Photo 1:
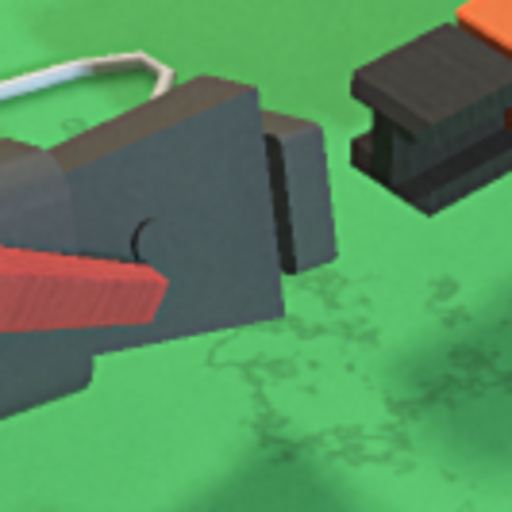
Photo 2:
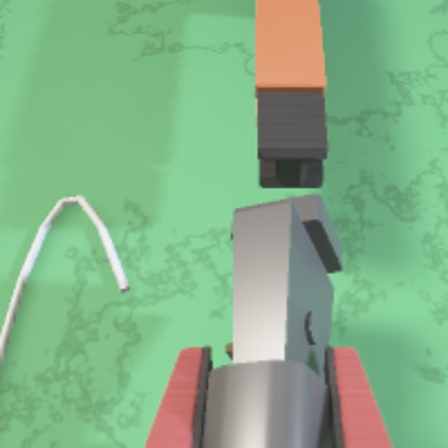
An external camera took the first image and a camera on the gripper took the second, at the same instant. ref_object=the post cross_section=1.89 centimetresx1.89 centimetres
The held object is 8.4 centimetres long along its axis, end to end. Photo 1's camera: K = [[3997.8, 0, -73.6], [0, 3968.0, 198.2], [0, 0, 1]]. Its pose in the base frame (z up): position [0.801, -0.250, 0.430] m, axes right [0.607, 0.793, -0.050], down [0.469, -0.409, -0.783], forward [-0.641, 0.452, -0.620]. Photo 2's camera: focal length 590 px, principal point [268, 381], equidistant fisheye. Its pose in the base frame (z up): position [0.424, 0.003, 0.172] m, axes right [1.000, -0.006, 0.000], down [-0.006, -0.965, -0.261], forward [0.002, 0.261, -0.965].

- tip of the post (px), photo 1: [381, 149]
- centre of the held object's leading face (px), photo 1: [286, 181]
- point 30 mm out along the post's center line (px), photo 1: [239, 226]
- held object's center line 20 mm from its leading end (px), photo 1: [185, 215]
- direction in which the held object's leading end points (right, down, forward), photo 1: [0.83, -0.27, 0.49]
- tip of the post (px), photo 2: [291, 173]
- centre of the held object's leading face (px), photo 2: [289, 227]
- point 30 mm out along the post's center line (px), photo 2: [294, 268]
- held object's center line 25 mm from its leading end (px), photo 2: [285, 309]
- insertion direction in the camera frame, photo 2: [-0.01, -0.97, 0.26]
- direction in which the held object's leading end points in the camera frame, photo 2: [0.05, -0.92, 0.39]
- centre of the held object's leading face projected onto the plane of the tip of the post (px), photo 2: [287, 168]
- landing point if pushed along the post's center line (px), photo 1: [376, 132]
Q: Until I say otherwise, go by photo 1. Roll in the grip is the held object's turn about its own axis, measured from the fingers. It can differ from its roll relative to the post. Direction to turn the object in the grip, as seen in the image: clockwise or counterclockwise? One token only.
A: clockwise
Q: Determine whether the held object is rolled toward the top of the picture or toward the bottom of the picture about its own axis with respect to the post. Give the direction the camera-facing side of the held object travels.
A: up
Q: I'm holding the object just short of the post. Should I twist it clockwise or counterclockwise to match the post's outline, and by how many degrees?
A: Clockwise, 20.3 degrees.
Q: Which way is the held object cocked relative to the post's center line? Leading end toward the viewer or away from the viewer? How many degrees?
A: 3.3 degrees away
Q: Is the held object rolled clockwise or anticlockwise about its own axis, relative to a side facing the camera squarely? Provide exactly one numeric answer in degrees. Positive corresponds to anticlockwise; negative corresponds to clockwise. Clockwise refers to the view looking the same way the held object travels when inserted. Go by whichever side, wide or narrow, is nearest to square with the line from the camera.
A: -21.1
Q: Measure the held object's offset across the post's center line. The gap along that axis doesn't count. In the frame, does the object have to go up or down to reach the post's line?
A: It has to go down in the frame.
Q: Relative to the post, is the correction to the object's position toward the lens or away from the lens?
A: Away from the lens
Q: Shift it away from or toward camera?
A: Away
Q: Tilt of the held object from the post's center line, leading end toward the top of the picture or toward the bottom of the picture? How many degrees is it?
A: 7.8 degrees down
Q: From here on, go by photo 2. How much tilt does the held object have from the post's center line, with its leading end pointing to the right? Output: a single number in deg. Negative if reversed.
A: 3.0
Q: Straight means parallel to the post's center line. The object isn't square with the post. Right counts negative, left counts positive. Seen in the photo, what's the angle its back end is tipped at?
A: 3.0°
